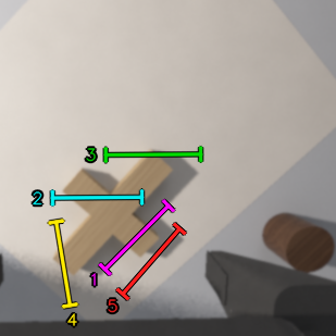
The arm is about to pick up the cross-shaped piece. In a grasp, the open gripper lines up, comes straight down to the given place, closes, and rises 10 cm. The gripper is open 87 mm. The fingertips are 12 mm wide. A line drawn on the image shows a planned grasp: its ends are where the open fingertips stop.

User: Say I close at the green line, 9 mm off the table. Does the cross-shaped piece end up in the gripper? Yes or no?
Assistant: No
